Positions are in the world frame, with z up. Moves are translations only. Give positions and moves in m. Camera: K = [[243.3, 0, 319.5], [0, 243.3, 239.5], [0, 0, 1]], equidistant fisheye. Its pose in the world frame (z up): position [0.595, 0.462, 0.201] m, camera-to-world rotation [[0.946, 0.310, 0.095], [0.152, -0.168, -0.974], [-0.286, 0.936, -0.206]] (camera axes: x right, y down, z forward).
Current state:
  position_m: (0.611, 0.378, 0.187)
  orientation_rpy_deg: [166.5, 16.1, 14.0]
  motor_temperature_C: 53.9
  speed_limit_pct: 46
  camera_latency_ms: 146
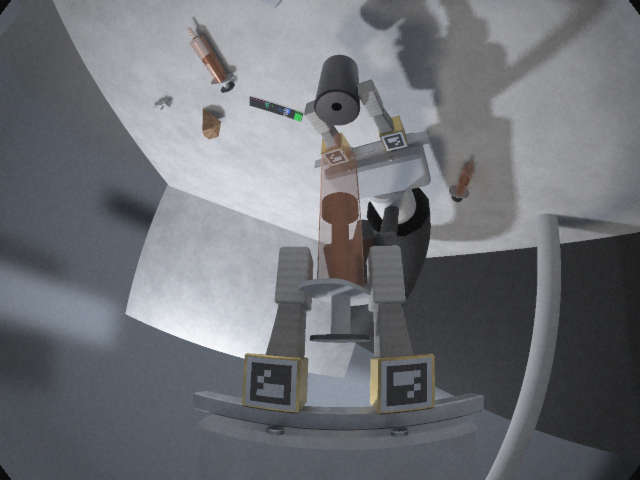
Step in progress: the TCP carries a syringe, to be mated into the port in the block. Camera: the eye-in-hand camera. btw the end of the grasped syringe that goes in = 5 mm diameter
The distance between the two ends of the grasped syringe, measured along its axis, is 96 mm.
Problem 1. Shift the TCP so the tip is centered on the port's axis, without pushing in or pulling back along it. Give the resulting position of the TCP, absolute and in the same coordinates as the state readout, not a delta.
(0.609, 0.378, 0.187)
